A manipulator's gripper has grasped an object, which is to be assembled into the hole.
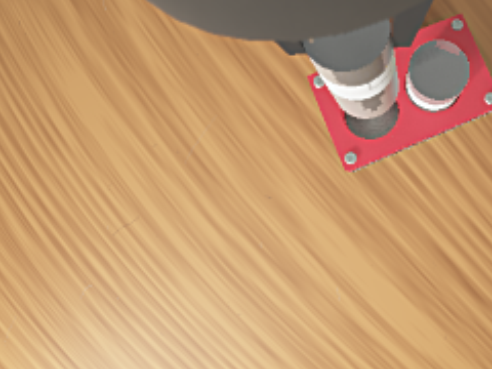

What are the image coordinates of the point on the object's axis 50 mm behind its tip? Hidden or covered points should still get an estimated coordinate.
(351, 47)

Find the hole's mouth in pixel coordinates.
(370, 110)

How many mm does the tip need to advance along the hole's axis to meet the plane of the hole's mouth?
Can't tell exactly when looking along the axis: probably 27 to 55 mm. A side view would help.

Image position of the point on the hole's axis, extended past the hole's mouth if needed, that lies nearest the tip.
(364, 97)

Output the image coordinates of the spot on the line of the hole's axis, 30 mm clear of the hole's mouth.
(366, 102)

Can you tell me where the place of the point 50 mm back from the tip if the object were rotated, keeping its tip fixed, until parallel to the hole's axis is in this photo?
(358, 62)

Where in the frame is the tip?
(366, 87)

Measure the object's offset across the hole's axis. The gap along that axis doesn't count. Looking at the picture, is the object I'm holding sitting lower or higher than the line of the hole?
higher

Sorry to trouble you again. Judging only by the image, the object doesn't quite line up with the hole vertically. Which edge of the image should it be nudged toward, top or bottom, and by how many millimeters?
Bottom, 4.4 mm

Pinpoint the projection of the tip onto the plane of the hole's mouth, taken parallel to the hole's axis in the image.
(371, 101)

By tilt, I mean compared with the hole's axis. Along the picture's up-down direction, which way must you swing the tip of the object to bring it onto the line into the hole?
Upward

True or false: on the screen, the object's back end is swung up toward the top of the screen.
True
